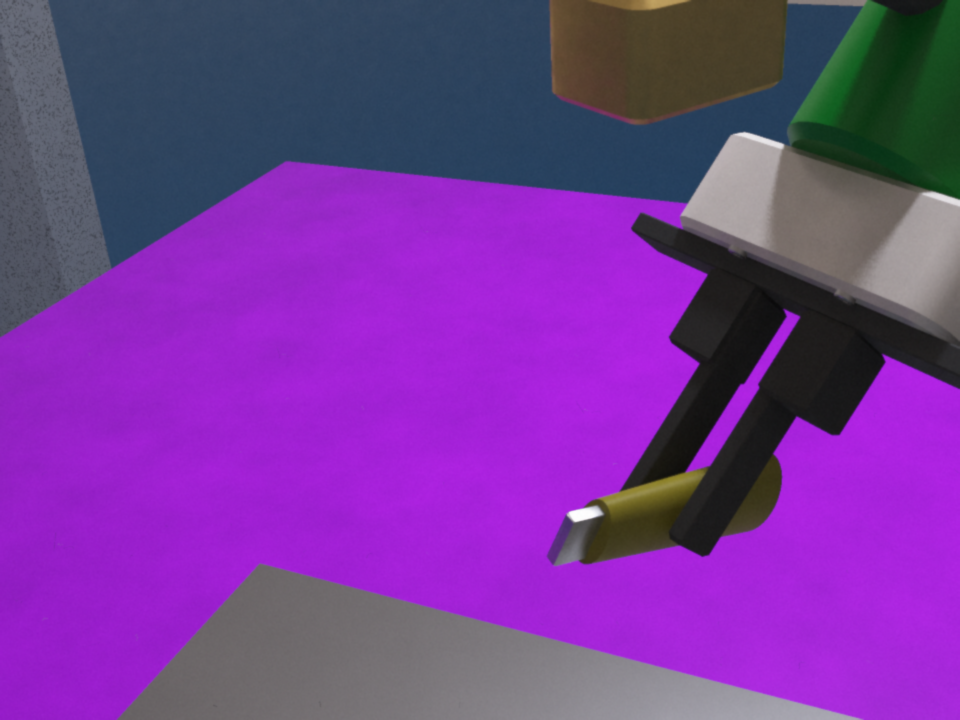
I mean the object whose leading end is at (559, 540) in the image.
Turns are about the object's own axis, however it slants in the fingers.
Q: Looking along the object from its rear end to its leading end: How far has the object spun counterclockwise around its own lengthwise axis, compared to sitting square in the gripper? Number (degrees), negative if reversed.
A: 16.4
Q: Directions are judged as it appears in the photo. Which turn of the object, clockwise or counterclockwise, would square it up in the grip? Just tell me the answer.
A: counterclockwise
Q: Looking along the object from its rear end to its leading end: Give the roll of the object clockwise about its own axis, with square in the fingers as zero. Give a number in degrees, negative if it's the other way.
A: -16.4
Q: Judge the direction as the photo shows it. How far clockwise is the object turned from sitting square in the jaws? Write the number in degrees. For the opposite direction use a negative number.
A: 16.4
